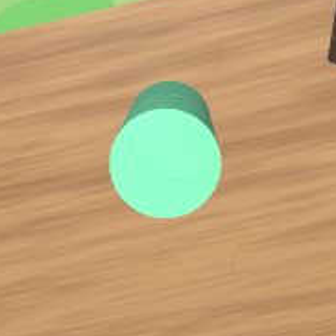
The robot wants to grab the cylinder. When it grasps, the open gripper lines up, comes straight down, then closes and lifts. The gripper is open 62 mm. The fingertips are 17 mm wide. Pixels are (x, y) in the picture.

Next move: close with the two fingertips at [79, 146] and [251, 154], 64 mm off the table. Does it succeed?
Yes
